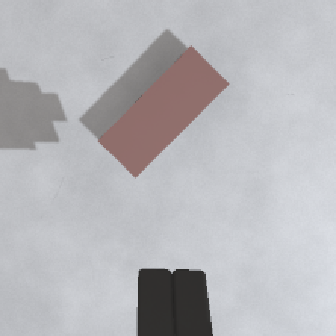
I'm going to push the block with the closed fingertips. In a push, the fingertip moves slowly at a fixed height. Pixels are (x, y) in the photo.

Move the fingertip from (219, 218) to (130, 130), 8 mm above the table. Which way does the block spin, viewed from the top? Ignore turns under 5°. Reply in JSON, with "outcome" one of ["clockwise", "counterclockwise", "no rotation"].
{"outcome": "clockwise"}
